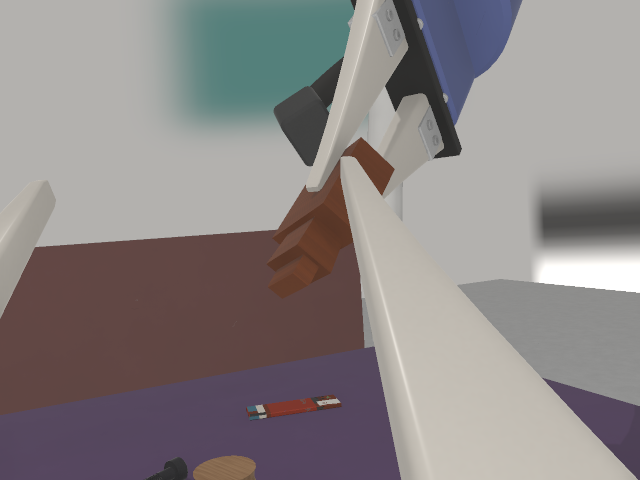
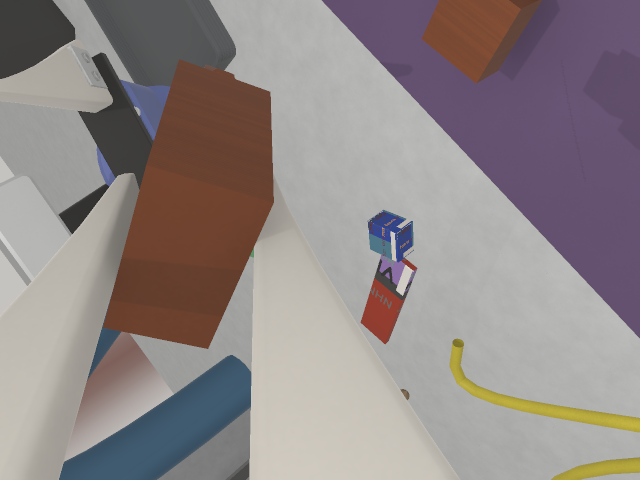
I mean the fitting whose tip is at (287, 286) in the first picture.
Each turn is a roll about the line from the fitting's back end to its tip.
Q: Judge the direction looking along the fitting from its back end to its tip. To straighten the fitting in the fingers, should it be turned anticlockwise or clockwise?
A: anticlockwise
